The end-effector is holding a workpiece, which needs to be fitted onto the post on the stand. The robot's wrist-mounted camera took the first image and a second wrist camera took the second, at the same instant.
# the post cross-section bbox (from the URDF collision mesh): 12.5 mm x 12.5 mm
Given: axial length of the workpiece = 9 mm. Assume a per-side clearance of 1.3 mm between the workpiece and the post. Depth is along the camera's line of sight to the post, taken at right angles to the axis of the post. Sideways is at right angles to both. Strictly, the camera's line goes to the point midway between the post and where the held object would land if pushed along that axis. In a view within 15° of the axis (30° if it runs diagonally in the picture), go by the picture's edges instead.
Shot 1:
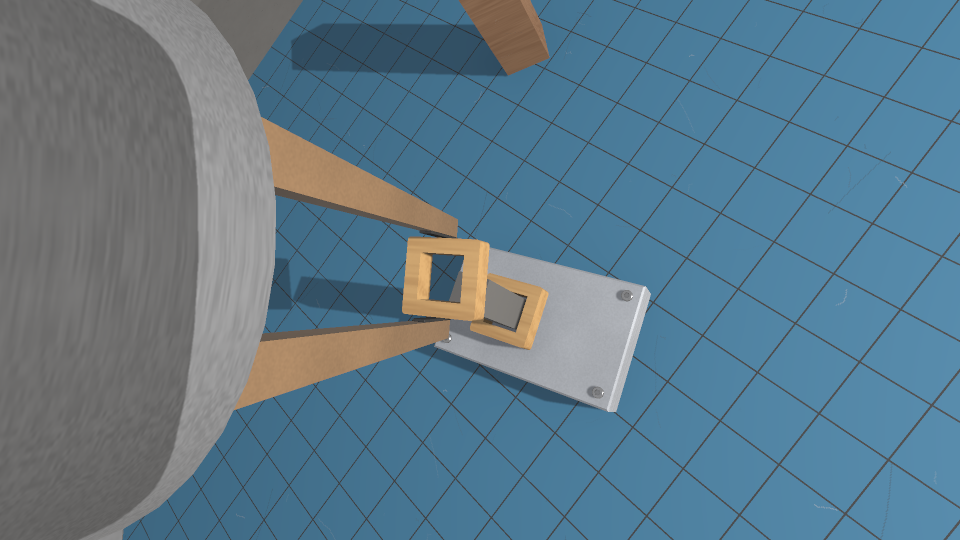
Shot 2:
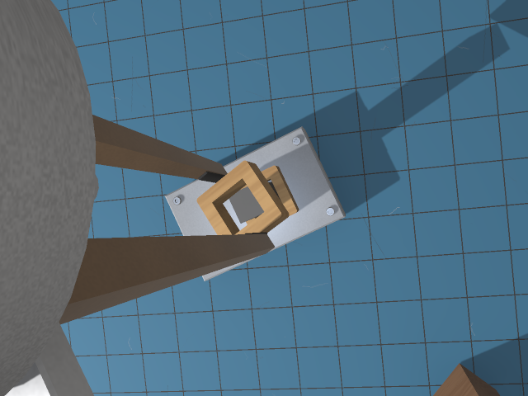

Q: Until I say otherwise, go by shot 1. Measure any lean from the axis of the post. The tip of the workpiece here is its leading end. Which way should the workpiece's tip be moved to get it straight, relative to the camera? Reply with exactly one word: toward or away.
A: toward
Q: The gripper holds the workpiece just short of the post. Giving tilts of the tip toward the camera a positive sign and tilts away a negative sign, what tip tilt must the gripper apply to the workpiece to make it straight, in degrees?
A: +8.6°
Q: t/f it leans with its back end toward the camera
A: true
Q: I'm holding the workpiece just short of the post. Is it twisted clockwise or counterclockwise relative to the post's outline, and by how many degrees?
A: Counterclockwise, 10.9 degrees.
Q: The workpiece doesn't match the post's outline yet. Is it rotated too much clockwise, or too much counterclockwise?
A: It's rotated too much counterclockwise.
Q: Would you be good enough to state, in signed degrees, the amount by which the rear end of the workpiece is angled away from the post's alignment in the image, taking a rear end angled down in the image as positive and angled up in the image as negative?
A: +8.5°
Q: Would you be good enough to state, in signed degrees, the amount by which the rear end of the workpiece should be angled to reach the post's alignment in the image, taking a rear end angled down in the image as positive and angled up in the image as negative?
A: -8.5°
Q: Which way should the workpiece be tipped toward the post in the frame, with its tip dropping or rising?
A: dropping
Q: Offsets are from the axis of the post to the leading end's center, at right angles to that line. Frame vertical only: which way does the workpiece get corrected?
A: Toward the bottom
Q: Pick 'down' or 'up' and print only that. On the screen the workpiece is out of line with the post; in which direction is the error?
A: up
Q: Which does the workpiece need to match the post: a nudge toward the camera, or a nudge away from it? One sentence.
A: It needs a nudge toward the camera.
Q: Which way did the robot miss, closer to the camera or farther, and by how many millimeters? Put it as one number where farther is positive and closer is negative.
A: +2 mm
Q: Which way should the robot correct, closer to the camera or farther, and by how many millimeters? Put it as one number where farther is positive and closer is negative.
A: -2 mm
